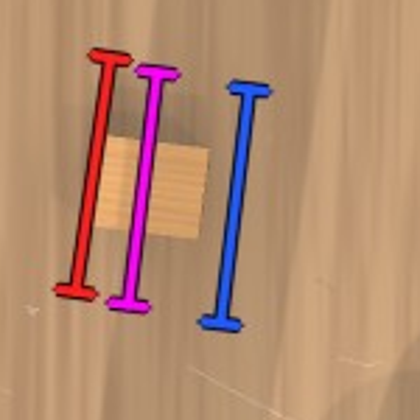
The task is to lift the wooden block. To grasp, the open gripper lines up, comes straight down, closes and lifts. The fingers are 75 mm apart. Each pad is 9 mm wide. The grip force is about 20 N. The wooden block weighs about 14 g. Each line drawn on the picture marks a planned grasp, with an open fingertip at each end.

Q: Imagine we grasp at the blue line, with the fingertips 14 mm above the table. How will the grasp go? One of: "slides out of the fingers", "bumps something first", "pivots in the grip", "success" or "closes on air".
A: closes on air
